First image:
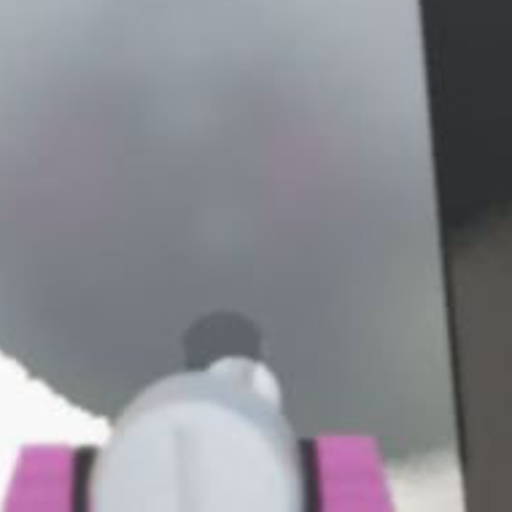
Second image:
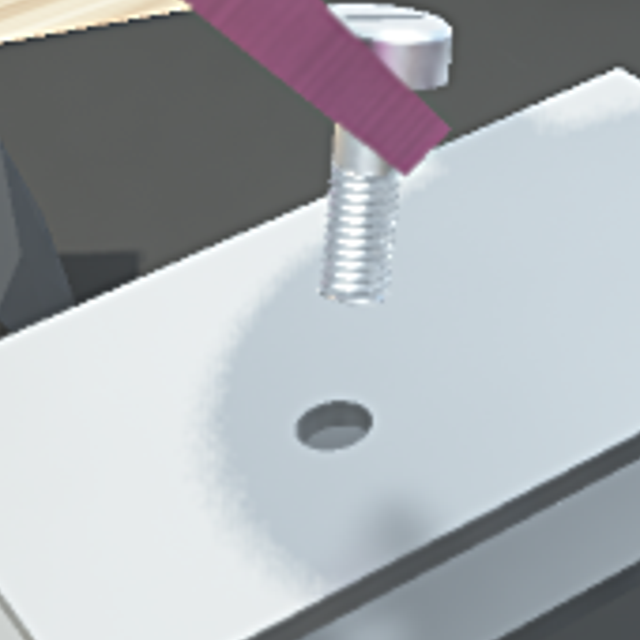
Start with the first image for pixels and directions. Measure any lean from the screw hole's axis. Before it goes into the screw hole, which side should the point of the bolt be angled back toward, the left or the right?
It should be angled back toward the left.
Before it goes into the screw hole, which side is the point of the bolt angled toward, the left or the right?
It's angled toward the right.
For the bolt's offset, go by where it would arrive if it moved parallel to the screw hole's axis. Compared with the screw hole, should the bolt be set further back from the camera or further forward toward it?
Further back
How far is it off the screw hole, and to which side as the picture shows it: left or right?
1 mm to the right
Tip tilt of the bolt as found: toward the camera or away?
As found, the tip is tilted 20° away from the camera.
